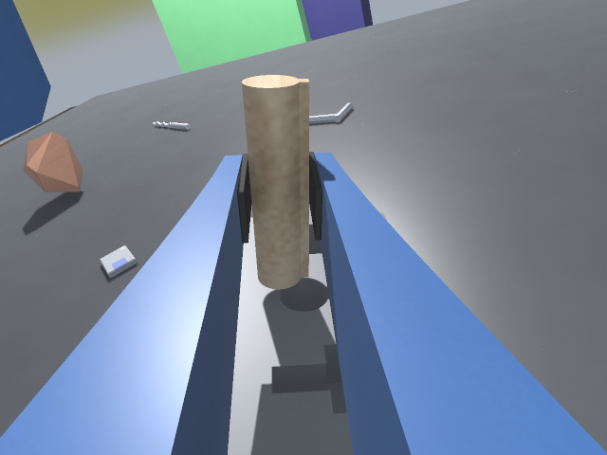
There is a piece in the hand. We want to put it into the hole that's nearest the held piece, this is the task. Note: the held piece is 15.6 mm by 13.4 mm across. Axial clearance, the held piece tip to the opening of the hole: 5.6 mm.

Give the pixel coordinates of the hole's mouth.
(303, 293)
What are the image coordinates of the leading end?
(279, 275)
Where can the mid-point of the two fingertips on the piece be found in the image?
(279, 175)
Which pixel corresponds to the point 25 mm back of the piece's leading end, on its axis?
(276, 203)
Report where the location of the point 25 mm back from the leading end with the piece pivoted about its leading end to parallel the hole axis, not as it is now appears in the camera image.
(276, 203)
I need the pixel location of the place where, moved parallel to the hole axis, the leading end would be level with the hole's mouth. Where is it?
(280, 288)
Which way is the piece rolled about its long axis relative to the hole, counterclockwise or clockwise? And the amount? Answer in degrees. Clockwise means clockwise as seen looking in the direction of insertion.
0°
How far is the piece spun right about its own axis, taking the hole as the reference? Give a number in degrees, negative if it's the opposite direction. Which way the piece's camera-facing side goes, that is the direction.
0
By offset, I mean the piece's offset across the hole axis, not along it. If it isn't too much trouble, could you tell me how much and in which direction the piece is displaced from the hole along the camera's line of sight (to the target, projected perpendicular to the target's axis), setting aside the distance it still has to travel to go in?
3 mm away from the camera
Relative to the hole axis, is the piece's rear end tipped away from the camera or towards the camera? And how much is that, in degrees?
0°
